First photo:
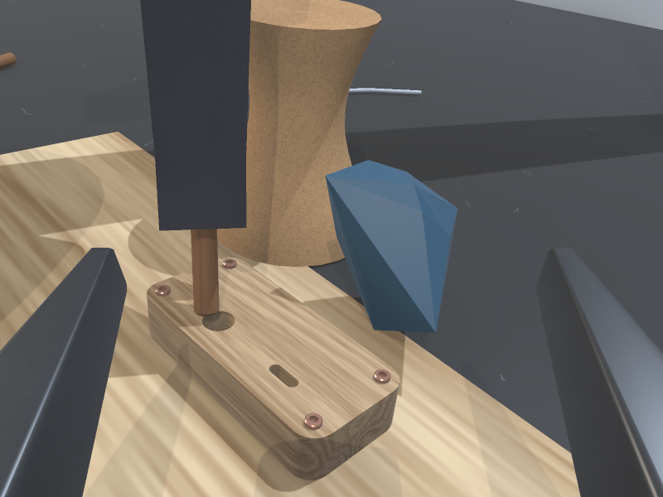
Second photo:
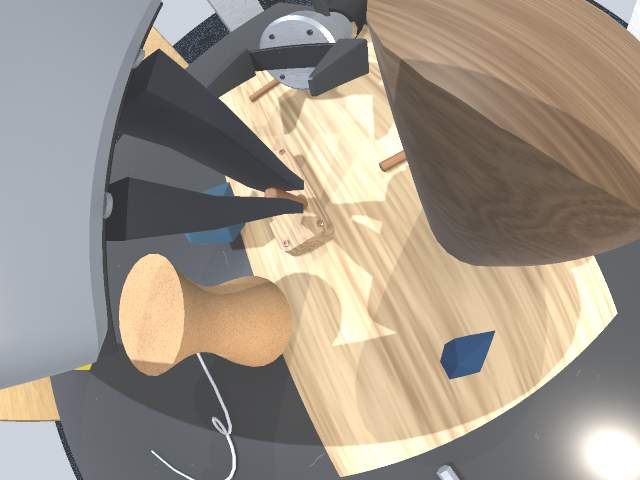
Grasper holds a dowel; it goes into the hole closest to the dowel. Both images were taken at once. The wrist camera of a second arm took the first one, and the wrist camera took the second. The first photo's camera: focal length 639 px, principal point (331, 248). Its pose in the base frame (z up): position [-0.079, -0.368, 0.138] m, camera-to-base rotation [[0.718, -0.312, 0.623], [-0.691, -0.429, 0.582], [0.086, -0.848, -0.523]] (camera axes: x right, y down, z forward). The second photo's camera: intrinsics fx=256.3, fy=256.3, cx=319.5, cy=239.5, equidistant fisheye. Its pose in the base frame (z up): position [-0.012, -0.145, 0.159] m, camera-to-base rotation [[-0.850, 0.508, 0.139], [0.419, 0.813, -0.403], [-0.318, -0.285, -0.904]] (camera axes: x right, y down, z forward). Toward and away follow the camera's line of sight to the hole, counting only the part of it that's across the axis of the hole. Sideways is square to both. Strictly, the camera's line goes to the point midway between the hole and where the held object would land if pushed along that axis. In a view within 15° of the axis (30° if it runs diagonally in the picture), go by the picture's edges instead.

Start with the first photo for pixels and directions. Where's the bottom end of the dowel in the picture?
(206, 312)
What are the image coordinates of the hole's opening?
(218, 320)
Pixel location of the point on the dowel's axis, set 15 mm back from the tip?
(205, 265)
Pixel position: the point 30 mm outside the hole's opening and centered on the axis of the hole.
(217, 235)
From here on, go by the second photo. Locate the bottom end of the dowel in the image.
(303, 204)
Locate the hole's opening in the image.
(299, 200)
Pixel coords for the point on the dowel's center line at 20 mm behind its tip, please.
(290, 200)
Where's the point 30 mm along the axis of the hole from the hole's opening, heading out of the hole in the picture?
(279, 179)
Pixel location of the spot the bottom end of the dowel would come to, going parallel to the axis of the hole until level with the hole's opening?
(303, 205)
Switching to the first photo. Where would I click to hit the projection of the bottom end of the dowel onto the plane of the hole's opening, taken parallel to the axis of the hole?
(206, 314)
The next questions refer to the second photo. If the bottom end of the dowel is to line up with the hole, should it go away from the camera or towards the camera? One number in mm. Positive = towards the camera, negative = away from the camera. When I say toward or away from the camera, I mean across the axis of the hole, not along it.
-4.6
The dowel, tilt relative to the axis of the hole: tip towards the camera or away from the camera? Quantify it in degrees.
12° away
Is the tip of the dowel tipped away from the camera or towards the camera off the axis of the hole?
Away
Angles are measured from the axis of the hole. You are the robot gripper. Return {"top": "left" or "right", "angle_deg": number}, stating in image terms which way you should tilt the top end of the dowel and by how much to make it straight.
{"top": "right", "angle_deg": 11}
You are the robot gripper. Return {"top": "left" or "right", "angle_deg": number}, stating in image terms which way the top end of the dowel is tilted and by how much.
{"top": "left", "angle_deg": 11}
